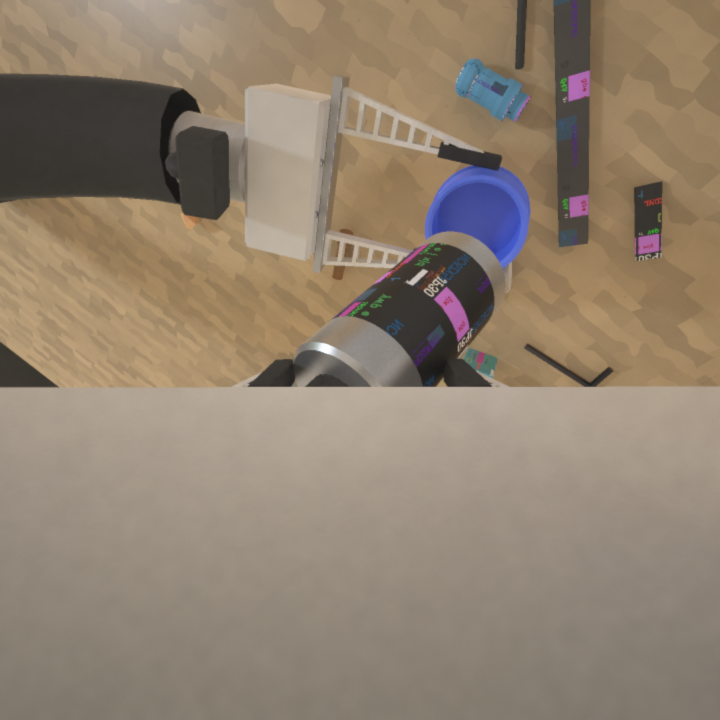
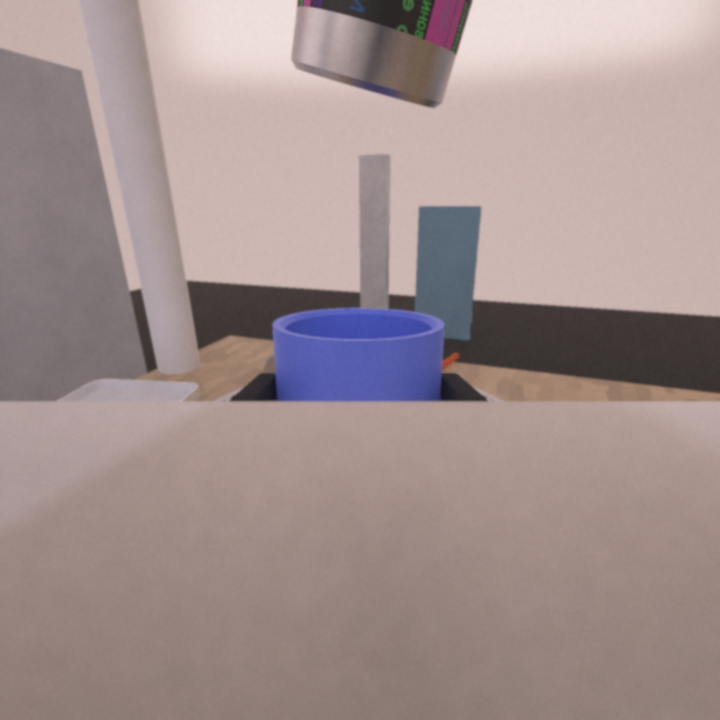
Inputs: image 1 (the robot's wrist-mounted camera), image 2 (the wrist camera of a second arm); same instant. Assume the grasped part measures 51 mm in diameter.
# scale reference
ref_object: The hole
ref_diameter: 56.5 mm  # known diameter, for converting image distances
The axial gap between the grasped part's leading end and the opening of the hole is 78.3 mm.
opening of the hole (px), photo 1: (474, 229)
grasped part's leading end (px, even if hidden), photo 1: (458, 277)
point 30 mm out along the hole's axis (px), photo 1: (470, 243)
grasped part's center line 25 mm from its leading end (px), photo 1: (434, 302)
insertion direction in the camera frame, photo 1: [0.30, -0.54, 0.78]
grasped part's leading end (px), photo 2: (366, 88)
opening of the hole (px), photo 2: (358, 321)
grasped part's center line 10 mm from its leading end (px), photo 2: (374, 52)
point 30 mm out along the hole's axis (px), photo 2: (358, 240)
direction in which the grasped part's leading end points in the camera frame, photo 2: [-0.23, 0.80, 0.55]
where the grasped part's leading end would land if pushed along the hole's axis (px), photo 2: (365, 321)
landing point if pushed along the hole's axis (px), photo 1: (472, 233)
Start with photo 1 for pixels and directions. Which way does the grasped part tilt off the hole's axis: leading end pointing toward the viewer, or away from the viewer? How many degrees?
toward, 14°
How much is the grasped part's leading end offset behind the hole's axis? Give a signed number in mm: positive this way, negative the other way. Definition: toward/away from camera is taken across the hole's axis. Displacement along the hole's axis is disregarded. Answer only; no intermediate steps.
3
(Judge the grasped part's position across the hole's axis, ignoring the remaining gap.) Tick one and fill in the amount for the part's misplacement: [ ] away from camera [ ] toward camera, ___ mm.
Away from camera, 3 mm
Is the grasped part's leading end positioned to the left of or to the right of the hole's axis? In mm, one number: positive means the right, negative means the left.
0
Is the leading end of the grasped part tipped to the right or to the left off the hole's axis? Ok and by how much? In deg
right, 17°
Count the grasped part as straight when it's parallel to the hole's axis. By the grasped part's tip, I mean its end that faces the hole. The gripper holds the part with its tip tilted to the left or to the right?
The tip is tilted to the right.
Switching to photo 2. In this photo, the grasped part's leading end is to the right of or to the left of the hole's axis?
right
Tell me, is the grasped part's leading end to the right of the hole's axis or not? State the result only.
yes
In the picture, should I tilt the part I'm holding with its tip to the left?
No
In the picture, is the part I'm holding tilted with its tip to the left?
Yes
